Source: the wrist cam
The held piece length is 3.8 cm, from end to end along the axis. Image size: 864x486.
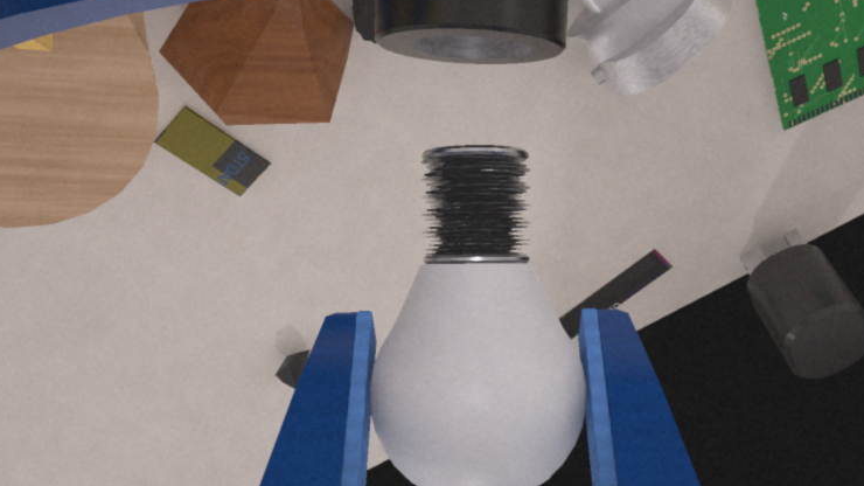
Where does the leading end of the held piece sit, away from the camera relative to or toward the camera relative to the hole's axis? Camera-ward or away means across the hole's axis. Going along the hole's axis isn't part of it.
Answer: toward
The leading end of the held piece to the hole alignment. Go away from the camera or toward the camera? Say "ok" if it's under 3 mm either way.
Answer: away
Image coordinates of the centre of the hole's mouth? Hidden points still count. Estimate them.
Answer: (470, 48)
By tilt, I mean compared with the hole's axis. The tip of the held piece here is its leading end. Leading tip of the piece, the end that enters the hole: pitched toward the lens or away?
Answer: Away
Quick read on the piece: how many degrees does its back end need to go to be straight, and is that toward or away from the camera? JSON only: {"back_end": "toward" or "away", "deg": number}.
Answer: {"back_end": "away", "deg": 3}
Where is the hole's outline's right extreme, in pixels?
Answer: (530, 50)
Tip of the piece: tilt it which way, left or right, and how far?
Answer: 3° to the right
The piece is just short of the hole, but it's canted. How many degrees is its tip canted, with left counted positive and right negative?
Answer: +3°
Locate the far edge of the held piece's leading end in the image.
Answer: (474, 158)
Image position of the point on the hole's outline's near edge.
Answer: (470, 36)
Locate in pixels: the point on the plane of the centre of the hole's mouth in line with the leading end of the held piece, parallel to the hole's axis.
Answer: (479, 40)
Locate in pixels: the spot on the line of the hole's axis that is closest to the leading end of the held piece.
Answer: (466, 154)
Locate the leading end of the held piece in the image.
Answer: (475, 151)
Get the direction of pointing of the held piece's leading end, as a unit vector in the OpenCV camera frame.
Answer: [-0.01, -1.00, -0.06]
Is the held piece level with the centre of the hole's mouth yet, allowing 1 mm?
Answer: no
